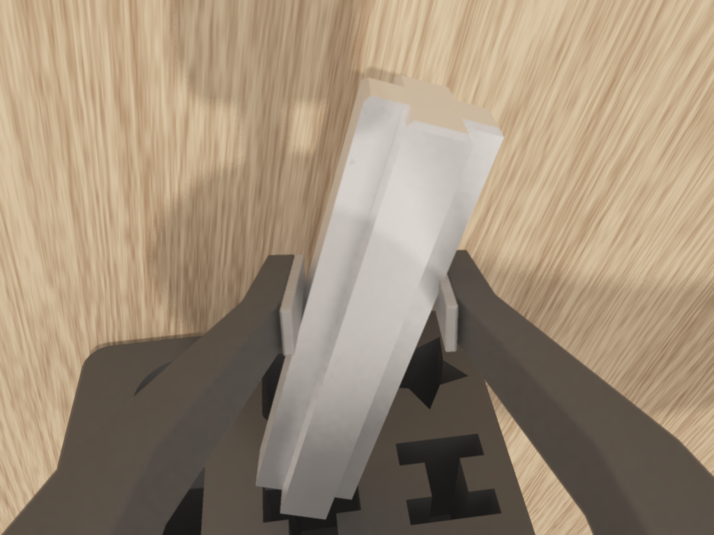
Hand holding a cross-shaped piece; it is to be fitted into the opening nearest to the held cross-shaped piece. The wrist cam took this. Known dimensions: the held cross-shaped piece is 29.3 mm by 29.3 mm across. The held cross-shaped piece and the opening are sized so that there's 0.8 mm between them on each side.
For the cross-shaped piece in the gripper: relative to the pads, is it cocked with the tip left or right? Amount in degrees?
17 degrees left
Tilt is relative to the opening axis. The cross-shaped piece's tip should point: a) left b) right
b
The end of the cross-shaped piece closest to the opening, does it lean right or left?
It leans left.
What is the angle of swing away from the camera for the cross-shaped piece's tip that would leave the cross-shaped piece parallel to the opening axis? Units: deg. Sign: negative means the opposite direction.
6
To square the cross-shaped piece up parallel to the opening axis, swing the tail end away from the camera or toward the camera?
toward
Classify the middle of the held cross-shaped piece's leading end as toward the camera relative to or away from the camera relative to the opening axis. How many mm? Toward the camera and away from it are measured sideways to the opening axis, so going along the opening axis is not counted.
0 mm
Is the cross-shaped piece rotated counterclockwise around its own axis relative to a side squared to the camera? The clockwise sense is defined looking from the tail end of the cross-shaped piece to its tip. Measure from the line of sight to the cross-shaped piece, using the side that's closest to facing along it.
yes
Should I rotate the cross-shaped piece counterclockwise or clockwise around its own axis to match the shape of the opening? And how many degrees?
6 degrees counterclockwise
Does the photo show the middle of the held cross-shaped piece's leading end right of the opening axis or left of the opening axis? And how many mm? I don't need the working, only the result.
1 mm left
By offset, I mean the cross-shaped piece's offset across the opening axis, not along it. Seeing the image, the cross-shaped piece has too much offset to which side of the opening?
The left
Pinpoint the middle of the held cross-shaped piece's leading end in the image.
[304, 476]
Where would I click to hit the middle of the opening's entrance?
[310, 494]
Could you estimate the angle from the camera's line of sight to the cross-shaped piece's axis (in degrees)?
39
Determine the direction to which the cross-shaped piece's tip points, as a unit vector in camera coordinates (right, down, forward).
[-0.26, 0.80, 0.54]
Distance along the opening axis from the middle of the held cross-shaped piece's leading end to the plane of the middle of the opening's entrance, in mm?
12 mm
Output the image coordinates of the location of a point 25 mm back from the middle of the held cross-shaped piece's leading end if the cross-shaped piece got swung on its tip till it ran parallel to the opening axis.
[296, 431]
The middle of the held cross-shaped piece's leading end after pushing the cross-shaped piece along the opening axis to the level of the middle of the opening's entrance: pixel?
[307, 495]
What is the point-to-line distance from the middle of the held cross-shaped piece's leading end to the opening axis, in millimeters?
1
